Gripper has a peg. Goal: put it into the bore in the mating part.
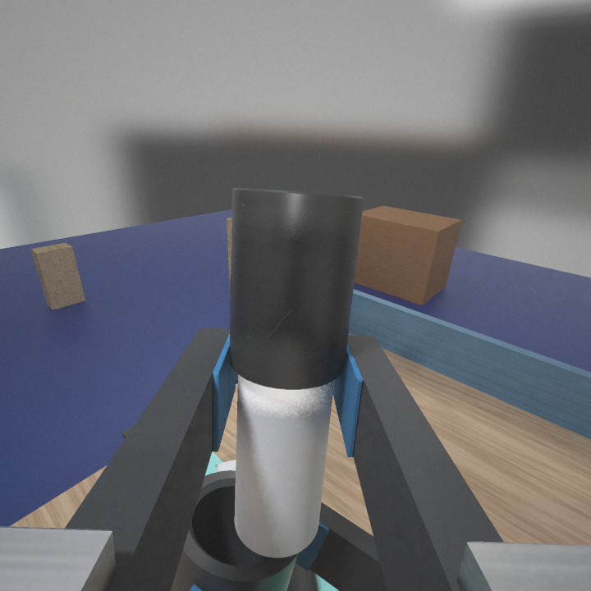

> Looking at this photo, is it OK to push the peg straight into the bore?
No. Tilt the peg's back end 10 degrees right and 6 degrees farther from the camera, pivoting on its tip. Move the peg 1.21 cm left. Then slide it straight in.
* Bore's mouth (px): (240, 516)
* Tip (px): (277, 516)
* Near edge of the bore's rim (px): (226, 557)
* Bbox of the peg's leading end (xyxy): [234, 483, 318, 557]
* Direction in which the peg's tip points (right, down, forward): [-0.07, 0.96, 0.27]
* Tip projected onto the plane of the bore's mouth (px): (273, 527)
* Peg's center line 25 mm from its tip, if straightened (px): (295, 453)
